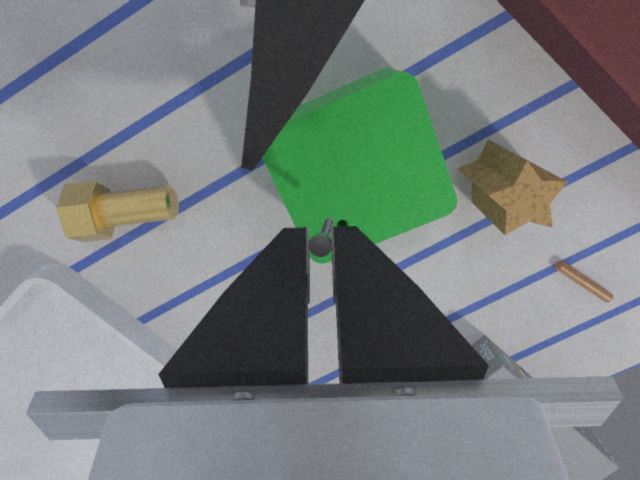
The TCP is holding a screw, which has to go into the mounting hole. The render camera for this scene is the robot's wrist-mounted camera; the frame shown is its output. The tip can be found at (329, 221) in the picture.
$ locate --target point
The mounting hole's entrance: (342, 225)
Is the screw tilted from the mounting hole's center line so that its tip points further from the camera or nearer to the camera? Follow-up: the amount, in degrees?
further, 4°

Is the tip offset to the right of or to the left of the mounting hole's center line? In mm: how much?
left, 4.5 mm

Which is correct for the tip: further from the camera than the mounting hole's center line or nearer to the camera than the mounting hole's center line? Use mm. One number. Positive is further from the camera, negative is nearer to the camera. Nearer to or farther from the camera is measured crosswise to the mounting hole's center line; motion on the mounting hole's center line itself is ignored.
-6.9

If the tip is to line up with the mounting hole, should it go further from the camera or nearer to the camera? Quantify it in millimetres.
further, 6.9 mm

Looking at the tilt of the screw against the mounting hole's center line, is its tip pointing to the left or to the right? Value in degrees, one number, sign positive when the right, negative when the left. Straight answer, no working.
8

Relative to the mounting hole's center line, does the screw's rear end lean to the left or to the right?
left
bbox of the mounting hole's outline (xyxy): [336, 219, 347, 230]
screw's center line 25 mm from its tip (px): (320, 245)
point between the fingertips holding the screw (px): (320, 240)
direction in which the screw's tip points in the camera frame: [0.13, -0.32, 0.94]
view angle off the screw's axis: 18°
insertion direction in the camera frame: [-0.01, -0.36, 0.93]
